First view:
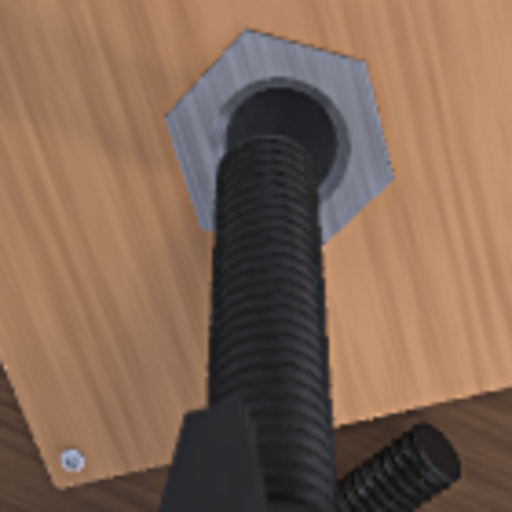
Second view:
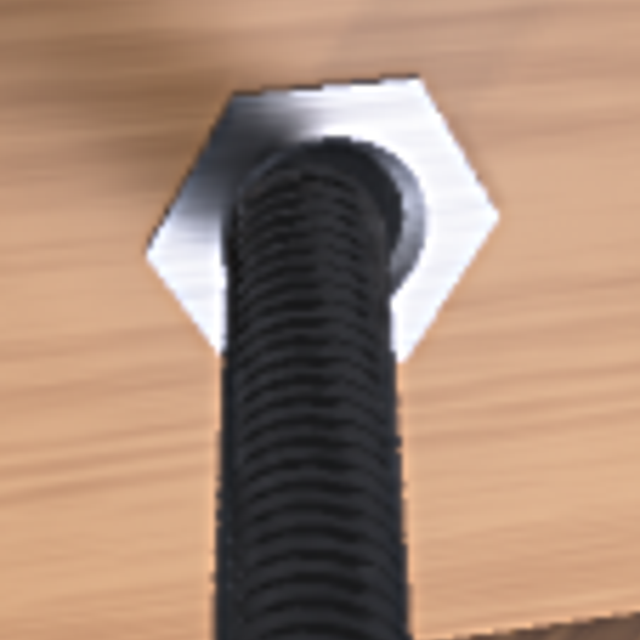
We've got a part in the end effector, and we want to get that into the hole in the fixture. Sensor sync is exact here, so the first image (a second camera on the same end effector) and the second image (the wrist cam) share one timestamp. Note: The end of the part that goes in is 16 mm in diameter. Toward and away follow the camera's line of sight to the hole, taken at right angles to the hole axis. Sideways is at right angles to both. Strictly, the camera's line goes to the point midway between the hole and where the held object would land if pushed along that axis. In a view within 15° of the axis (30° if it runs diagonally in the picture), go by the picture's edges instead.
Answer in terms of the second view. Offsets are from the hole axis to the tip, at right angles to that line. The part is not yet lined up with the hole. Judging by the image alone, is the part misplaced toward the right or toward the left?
Toward the left

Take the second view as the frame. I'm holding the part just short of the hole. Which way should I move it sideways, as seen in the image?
Right.

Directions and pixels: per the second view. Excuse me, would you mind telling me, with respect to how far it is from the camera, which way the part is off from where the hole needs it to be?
Too near the camera

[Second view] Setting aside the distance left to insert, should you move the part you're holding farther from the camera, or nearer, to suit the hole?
Farther

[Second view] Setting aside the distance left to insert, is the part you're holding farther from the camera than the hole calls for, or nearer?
Nearer

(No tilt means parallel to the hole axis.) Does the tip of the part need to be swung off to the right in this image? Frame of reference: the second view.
No.

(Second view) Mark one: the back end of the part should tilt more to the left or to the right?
right

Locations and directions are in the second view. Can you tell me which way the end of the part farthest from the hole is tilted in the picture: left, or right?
Left
